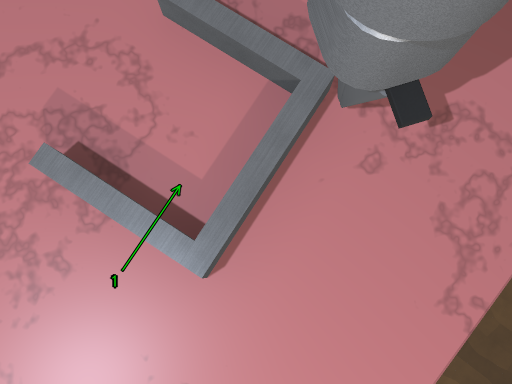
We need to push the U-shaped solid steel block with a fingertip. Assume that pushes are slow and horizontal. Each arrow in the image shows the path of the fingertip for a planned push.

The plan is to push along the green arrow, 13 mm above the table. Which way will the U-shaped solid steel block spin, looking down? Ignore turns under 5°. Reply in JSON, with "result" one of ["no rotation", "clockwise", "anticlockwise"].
{"result": "no rotation"}
